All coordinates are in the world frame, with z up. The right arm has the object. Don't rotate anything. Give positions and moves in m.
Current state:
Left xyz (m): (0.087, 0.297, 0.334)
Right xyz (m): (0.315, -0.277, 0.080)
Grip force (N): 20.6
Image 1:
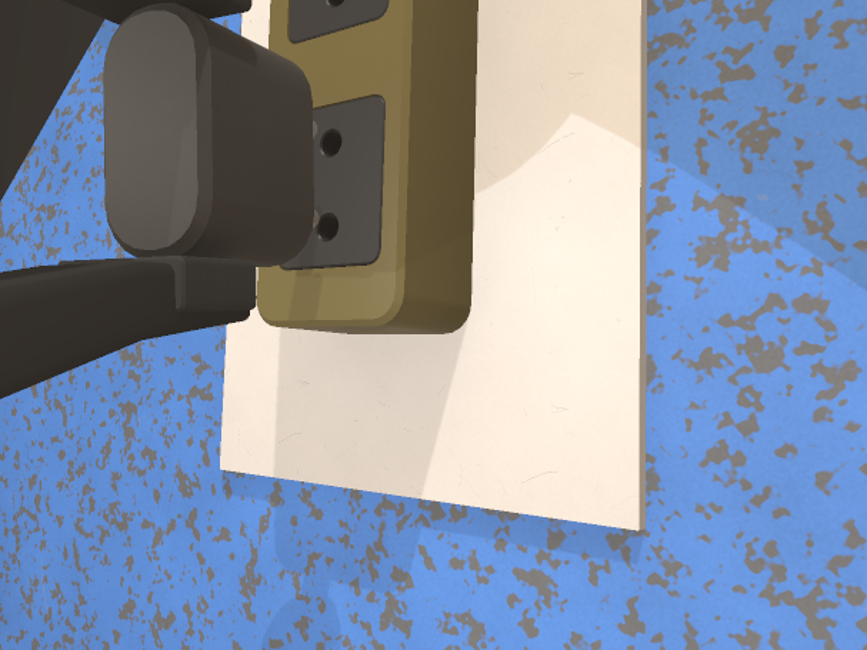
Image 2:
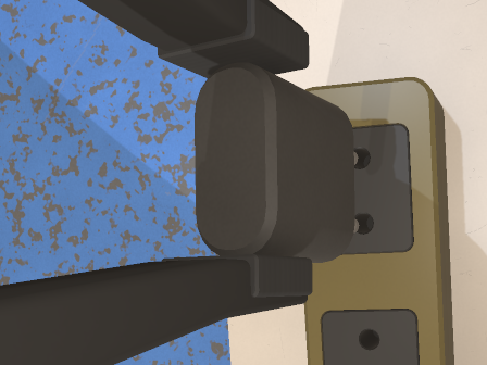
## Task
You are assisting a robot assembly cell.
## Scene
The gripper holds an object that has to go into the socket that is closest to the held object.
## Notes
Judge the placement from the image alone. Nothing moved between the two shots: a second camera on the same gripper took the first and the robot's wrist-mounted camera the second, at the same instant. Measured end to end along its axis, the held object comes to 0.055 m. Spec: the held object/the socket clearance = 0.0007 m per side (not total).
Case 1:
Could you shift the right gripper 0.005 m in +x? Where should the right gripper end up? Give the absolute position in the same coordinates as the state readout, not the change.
(0.320, -0.277, 0.080)
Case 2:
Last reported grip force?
20.6 N
